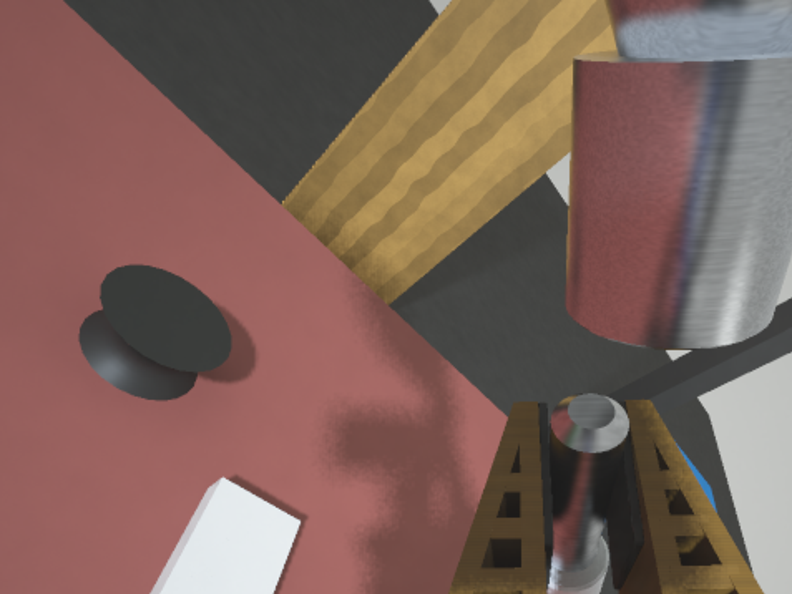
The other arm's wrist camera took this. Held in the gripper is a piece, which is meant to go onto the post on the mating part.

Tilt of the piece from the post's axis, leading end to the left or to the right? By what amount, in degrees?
right, 4.6°
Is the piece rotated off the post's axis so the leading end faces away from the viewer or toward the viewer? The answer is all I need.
toward
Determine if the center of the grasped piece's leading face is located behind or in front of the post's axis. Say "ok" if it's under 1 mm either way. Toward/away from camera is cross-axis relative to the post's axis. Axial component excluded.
behind
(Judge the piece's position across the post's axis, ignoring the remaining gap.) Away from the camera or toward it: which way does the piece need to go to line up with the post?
toward
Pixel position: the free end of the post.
(591, 410)
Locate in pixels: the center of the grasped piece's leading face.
(664, 304)
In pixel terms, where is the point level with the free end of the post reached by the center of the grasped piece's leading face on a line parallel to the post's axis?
(645, 379)
